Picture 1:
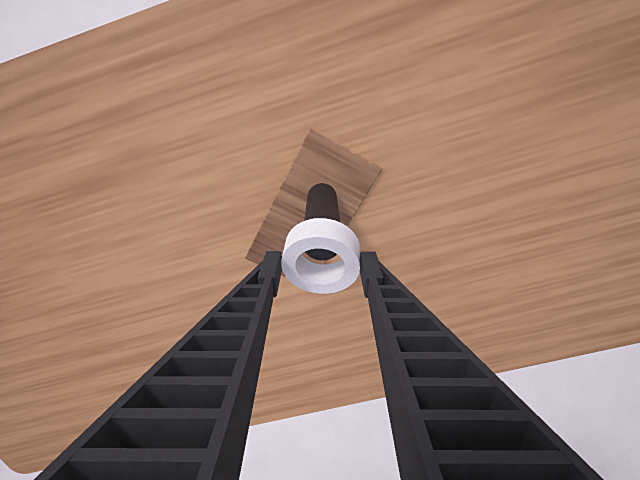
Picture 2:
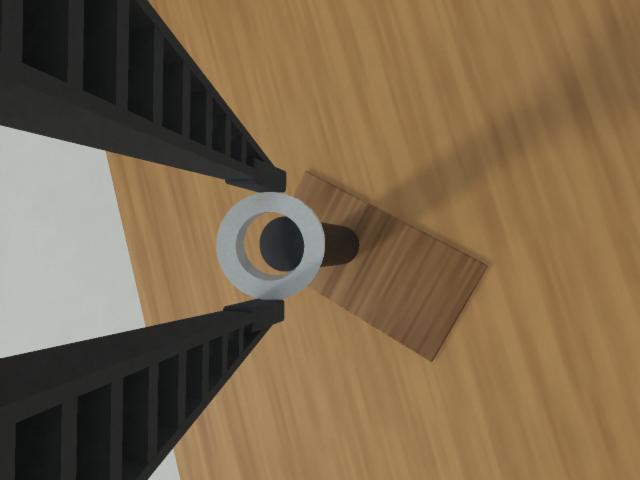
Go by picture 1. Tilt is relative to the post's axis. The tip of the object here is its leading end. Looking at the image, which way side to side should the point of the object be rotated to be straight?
Left
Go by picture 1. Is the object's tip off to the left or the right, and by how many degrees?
The right, 5°
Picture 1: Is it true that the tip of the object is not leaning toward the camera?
No
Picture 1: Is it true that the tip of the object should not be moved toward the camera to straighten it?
Yes
